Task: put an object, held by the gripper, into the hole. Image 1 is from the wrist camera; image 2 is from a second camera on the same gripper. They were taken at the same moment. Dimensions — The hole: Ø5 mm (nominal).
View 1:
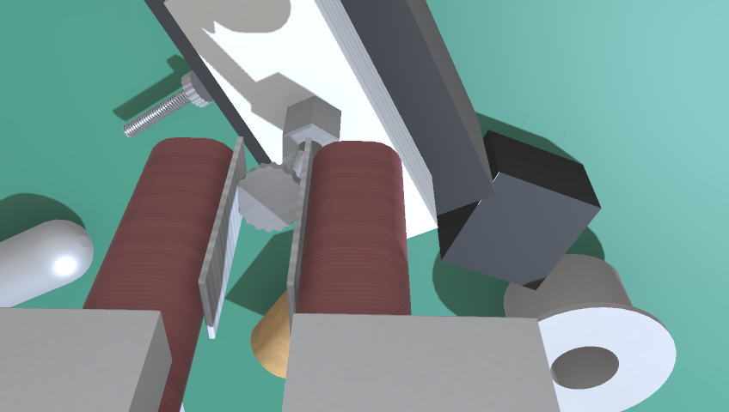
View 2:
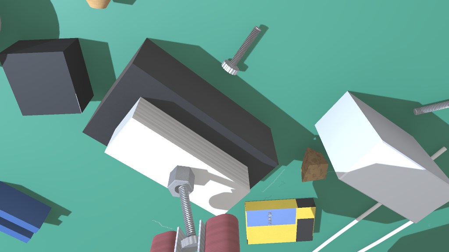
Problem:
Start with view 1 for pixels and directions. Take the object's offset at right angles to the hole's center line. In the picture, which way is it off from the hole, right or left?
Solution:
left

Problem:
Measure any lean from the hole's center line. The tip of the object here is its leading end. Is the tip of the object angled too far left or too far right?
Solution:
Too far right

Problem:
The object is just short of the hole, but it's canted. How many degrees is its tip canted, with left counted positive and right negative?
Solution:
-7.0°

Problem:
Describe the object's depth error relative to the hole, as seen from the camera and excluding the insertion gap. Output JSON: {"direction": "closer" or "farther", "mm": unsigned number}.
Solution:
{"direction": "farther", "mm": 2}

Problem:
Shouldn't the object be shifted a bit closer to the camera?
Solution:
Yes

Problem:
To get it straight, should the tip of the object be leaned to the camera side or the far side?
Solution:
Lean it 21.9° to the camera side.

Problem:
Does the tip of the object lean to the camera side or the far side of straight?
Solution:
It leans to the far side, by 21.9°.

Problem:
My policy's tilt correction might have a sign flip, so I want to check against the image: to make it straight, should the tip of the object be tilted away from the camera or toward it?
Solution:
The tip should be tilted toward the camera.
